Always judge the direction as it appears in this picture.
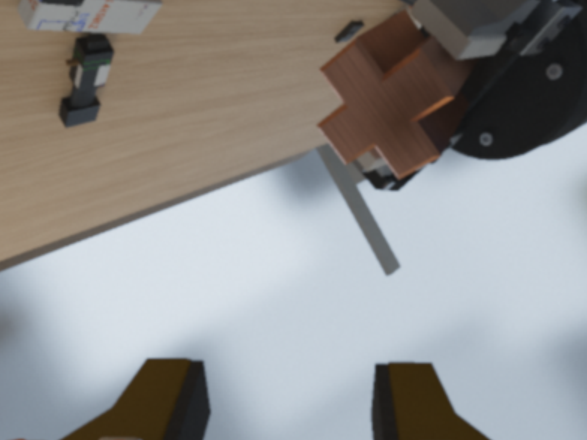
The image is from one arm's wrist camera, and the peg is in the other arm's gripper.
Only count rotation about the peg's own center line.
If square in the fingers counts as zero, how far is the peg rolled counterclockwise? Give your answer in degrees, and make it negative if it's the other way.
-17.7
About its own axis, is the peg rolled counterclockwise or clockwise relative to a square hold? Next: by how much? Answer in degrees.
clockwise, 17.7°
